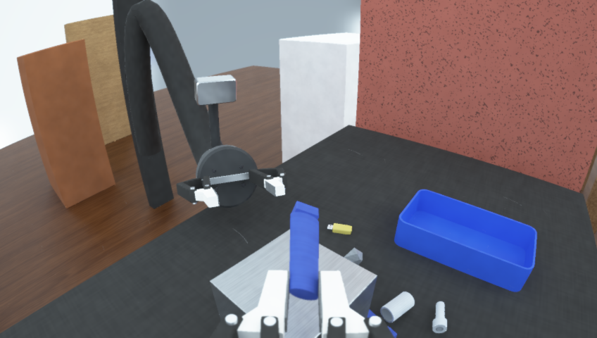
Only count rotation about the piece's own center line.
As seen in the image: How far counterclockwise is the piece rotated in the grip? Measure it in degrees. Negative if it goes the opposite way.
-22

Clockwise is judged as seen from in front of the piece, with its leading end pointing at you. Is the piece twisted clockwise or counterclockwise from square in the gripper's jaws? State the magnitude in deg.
22° counterclockwise

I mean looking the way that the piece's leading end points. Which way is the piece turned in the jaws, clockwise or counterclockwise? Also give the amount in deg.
22° clockwise

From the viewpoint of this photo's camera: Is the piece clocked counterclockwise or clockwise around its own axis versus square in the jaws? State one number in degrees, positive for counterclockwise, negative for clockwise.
-22

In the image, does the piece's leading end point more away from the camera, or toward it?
Away
